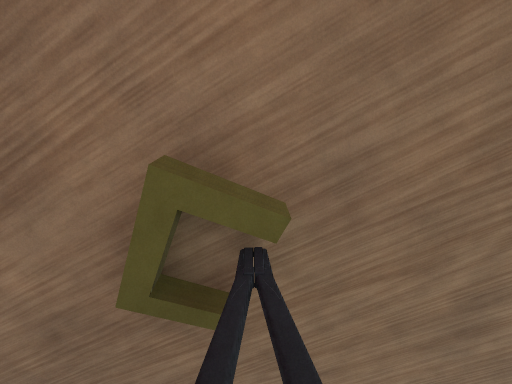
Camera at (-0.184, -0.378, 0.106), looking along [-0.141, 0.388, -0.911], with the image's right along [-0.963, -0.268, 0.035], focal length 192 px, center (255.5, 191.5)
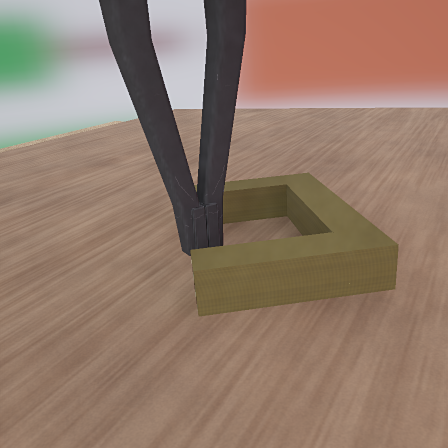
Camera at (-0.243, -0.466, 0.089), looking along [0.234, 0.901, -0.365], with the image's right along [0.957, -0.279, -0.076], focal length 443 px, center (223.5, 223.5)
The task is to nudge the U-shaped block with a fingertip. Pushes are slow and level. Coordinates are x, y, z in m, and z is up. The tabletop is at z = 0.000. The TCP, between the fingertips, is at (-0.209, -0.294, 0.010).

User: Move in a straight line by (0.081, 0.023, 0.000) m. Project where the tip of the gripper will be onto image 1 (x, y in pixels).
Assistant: (118, 258)

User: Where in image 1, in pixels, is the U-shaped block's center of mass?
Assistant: (184, 252)

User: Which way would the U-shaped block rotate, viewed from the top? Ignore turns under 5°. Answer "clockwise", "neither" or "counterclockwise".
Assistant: neither
